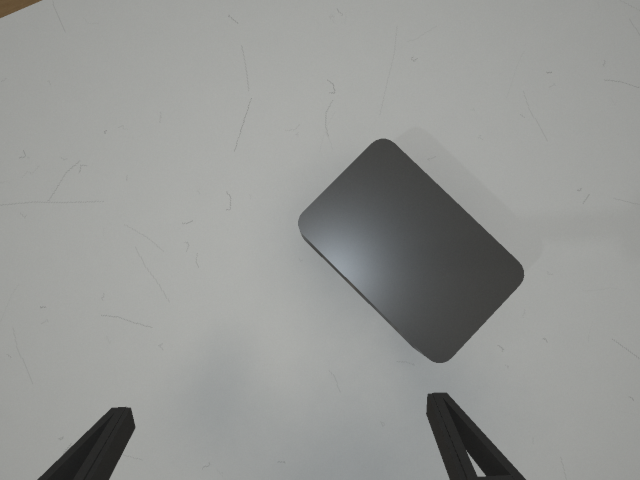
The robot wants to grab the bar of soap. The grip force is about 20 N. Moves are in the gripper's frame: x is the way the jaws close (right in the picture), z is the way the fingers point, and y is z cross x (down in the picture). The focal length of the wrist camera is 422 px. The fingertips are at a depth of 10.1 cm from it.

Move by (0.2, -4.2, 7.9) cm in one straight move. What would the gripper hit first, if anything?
Nothing

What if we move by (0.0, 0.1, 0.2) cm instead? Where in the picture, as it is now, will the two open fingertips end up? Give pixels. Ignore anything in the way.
(137, 414) and (424, 401)

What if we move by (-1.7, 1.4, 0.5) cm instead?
(83, 451) and (352, 439)

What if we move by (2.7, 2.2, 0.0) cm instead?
(255, 479) and (526, 466)

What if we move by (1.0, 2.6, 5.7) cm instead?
(229, 362) and (409, 354)

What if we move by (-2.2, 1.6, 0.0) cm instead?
(57, 472) and (336, 459)
